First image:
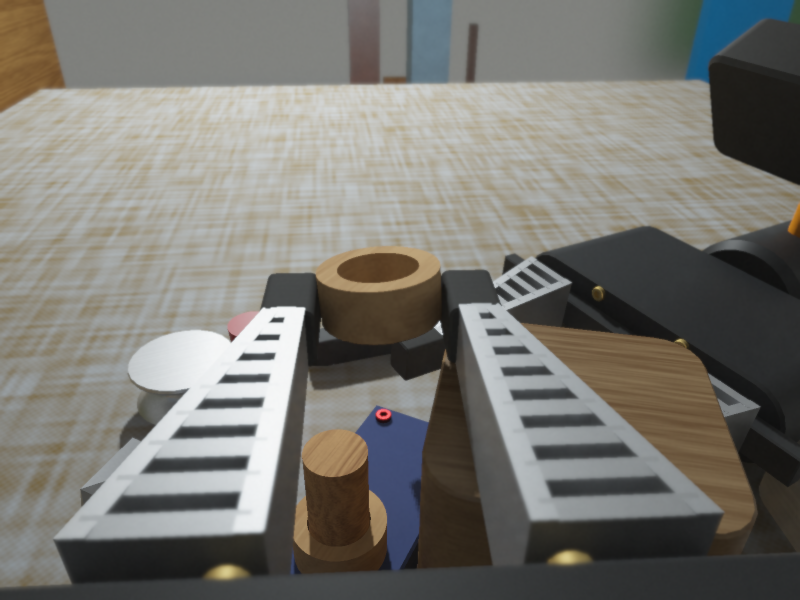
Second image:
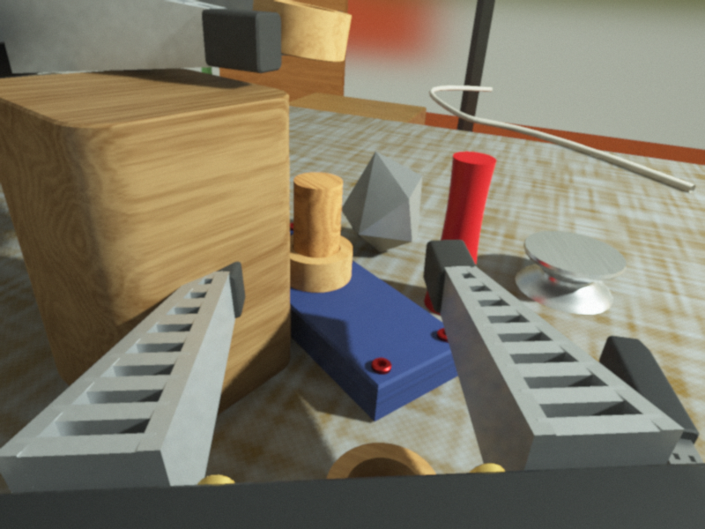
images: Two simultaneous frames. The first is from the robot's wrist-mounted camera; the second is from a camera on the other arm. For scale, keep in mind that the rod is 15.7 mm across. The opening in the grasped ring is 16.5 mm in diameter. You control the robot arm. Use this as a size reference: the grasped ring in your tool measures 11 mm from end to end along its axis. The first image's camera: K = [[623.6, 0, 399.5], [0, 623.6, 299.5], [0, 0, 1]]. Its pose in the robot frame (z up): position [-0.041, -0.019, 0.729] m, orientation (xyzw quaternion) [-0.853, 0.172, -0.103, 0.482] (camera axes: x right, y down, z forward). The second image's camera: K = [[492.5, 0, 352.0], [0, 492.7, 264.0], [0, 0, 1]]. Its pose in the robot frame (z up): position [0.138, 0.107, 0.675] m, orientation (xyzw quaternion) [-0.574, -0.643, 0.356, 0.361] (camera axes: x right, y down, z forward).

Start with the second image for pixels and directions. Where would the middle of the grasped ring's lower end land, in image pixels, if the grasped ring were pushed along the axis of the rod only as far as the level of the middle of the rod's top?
(297, 190)
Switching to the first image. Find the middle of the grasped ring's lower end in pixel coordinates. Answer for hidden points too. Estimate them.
(382, 316)
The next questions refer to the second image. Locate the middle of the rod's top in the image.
(318, 180)
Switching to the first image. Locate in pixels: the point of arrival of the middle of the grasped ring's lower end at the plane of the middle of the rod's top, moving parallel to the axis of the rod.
(382, 454)
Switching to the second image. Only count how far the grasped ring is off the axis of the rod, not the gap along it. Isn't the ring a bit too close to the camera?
Yes
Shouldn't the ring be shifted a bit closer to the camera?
No
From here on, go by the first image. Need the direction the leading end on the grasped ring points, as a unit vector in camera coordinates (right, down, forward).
[0.06, 0.91, 0.41]
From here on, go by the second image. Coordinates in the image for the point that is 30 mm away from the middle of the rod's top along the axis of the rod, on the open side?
(320, 81)
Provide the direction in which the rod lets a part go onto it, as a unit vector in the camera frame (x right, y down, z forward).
[-0.06, 0.87, 0.49]
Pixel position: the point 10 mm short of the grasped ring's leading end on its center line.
(303, 9)
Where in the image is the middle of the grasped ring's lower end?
(297, 51)
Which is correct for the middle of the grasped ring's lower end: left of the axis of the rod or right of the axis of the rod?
Left
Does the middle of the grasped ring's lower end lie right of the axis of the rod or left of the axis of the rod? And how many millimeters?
Left, 6.5 mm
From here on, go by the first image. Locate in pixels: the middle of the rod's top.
(335, 452)
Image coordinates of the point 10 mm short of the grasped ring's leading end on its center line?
(378, 271)
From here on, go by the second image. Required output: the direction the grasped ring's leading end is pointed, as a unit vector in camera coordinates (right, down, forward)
[-0.19, 0.86, 0.47]
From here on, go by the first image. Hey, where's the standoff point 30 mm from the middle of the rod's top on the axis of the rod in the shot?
(329, 349)
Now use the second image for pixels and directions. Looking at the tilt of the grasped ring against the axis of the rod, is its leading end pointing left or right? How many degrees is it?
Left, 7.8°
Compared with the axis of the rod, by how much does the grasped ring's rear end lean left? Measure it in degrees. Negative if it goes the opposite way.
-7.8
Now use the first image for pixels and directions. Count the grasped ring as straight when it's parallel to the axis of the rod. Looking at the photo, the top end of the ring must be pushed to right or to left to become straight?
right
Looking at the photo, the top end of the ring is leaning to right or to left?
left
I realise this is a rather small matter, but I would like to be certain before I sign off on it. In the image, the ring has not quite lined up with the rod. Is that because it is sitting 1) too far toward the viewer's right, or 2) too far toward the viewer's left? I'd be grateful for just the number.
1
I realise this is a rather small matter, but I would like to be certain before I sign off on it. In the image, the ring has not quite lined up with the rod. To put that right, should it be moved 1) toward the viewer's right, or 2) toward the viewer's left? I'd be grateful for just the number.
2
